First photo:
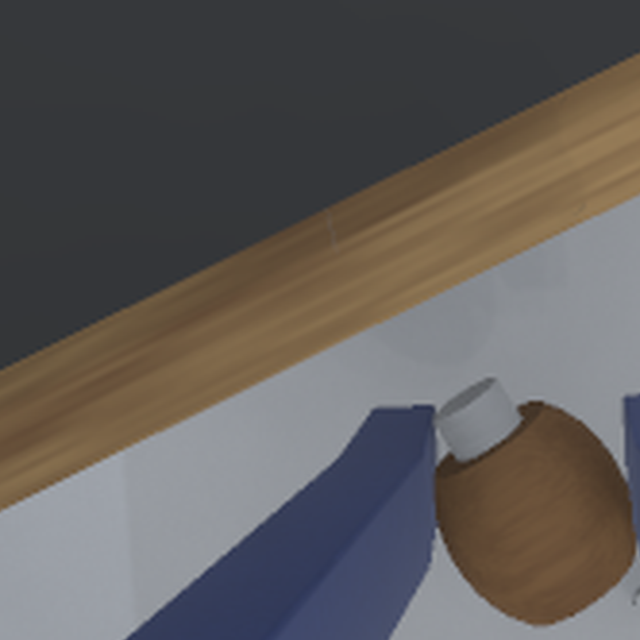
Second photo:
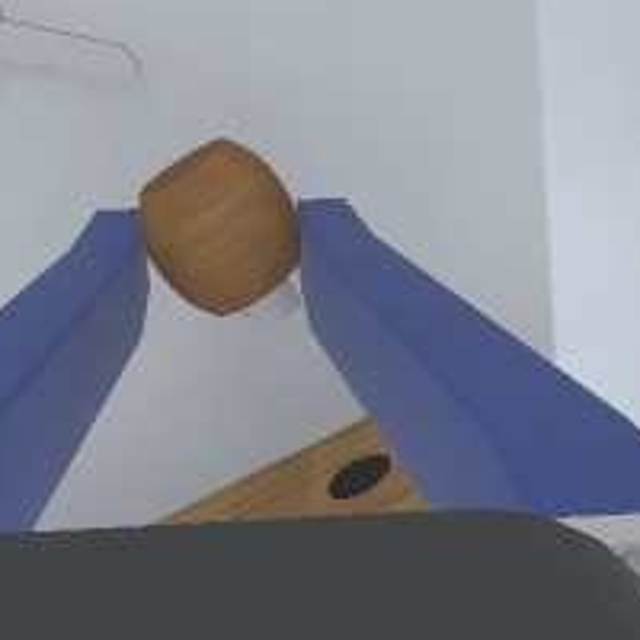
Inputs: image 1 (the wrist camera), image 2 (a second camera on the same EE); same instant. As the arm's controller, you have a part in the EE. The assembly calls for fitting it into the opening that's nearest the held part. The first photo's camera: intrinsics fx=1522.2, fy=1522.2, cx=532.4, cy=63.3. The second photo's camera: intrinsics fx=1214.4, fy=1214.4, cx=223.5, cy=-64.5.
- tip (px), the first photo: (464, 398)
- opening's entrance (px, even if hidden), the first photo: (358, 186)
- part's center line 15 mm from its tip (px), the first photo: (529, 502)
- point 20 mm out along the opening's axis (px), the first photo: (432, 332)
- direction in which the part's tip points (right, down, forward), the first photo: [-0.53, -0.85, -0.04]
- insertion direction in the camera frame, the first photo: [-0.44, -0.89, -0.05]
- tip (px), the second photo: (276, 315)
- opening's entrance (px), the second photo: (359, 476)
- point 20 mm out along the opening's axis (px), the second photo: (301, 361)
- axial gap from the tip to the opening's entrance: 29 mm
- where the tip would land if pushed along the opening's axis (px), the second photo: (359, 481)
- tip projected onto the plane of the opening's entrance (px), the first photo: (357, 188)
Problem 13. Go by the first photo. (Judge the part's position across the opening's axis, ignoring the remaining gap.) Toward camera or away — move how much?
2 mm away from the camera.
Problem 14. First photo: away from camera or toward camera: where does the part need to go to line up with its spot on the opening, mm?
away from camera, 2 mm
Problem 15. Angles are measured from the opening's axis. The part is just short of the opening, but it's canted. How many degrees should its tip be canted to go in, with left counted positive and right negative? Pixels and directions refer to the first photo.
-5°
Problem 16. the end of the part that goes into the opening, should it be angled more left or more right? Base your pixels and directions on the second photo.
left
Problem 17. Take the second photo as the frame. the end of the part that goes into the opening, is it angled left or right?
right
